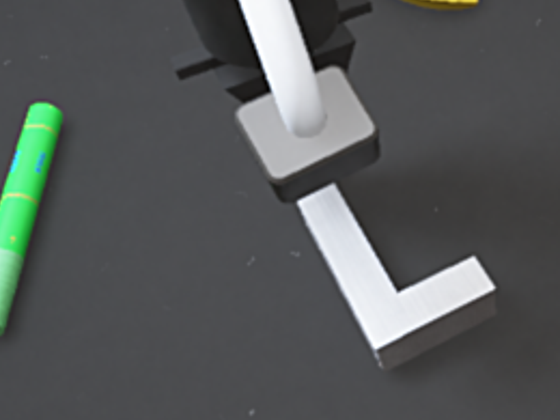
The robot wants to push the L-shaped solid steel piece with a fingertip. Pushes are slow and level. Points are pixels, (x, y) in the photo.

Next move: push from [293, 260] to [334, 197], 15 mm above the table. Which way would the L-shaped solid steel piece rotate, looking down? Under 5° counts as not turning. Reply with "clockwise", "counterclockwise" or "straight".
clockwise
